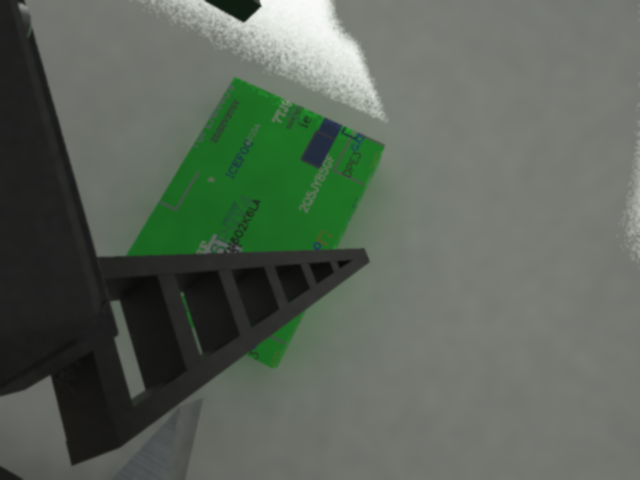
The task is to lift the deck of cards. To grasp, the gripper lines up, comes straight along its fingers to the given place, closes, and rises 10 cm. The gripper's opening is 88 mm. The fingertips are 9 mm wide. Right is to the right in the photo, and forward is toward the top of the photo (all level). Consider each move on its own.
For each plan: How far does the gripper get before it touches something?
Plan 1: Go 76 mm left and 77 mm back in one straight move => All the way
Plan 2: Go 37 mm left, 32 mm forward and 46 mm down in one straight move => About 40 mm
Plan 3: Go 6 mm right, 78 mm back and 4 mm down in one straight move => All the way
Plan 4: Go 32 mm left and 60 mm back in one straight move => All the way
